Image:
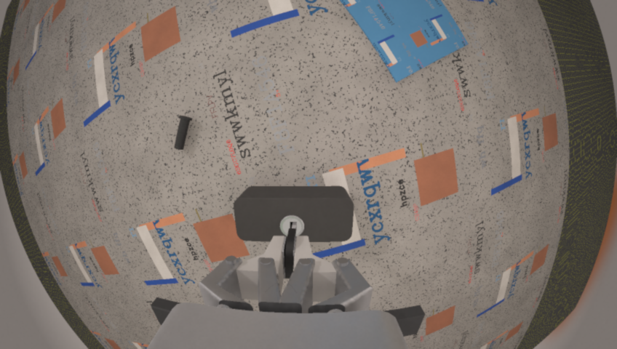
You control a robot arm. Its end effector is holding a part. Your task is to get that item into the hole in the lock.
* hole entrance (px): (292, 226)
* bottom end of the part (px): (294, 223)
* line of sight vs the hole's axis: 26 deg
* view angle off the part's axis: 25 deg
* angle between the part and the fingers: 0 deg
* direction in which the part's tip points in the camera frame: [0.00, -0.21, 0.98]
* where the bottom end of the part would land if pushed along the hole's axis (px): (296, 214)

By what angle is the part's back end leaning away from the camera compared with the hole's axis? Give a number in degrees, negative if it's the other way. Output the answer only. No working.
0

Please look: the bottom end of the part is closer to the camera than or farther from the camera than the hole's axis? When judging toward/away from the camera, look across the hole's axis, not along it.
closer

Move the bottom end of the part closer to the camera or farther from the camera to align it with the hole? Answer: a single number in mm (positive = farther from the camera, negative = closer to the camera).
11.0

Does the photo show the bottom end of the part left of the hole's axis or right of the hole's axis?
right

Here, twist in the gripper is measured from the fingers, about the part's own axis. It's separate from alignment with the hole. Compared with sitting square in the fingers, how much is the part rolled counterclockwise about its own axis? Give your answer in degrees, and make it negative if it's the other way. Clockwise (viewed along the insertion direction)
-3

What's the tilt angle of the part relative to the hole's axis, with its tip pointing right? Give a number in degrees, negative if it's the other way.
0
